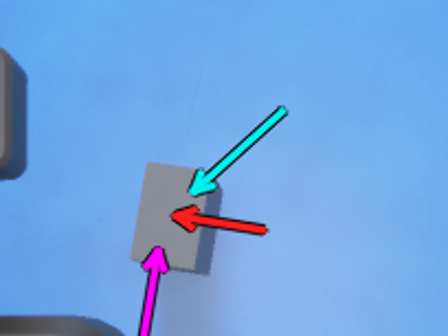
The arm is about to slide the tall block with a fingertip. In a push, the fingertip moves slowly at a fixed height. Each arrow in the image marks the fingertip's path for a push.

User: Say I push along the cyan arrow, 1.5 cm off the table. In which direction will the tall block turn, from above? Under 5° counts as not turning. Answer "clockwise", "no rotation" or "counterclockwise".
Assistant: counterclockwise
